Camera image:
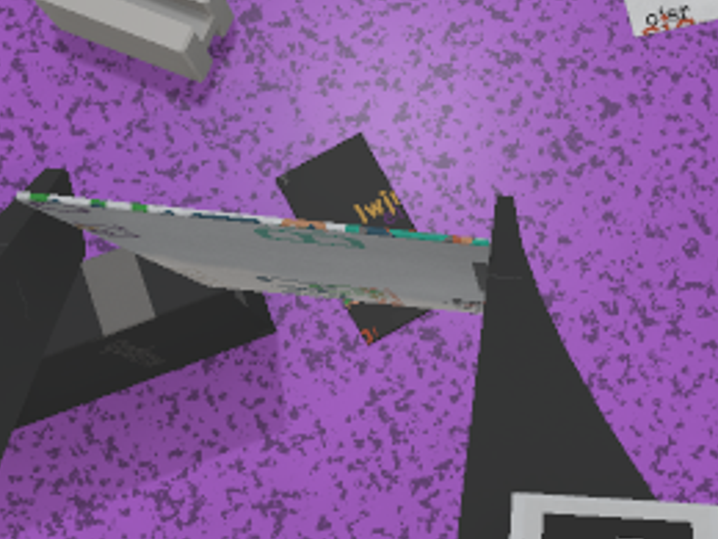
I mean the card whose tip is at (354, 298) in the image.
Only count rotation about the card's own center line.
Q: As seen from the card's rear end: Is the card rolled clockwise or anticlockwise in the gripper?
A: clockwise
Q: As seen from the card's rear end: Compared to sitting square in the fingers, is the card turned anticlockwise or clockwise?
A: clockwise
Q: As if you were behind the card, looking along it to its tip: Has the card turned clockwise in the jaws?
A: yes
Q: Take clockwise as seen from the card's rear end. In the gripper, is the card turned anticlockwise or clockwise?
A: clockwise
